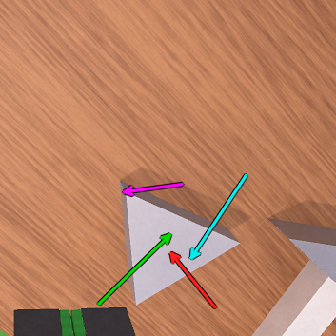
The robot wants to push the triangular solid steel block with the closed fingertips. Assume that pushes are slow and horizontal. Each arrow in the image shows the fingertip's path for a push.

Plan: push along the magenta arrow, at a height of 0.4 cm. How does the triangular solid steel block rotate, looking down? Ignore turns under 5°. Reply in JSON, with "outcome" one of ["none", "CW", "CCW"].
{"outcome": "CCW"}
